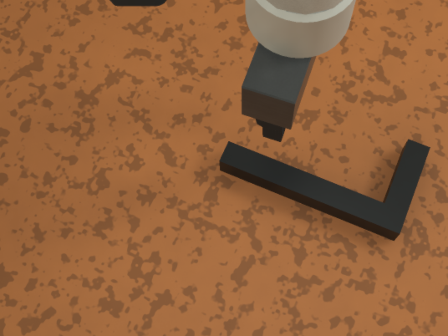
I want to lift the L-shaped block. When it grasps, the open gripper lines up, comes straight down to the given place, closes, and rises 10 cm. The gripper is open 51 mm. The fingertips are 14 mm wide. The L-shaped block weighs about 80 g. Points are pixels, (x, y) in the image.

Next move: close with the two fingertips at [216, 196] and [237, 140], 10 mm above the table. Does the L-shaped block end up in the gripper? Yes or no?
Yes
